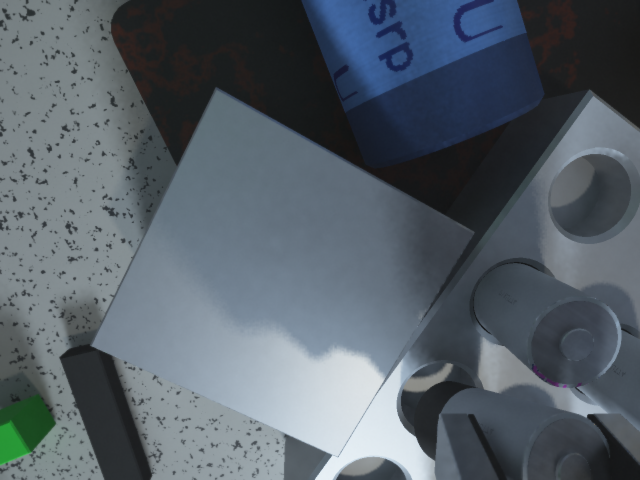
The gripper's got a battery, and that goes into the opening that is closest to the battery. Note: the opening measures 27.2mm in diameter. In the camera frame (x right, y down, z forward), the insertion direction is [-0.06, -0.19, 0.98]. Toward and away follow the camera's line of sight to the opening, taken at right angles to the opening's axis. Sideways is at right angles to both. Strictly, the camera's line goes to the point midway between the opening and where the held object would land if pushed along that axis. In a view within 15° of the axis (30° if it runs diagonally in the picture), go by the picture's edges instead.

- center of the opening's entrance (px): [440, 401]
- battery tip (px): [448, 421]
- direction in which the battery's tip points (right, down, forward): [-0.28, 0.15, 0.95]
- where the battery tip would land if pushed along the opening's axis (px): [441, 408]
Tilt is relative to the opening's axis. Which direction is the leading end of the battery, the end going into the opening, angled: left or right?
left
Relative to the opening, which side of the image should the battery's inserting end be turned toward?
Right
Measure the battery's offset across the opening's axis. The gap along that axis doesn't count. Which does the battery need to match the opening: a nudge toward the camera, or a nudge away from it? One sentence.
It needs a nudge toward the camera.
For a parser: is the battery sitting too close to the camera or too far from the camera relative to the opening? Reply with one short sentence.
It is too far from the camera.
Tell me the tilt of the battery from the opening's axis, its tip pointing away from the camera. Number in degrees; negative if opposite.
10
